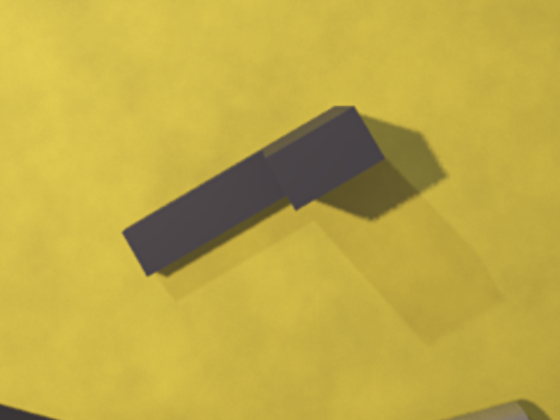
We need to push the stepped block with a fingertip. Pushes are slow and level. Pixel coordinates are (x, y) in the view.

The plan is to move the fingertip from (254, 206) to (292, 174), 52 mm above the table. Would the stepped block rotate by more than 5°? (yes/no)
no
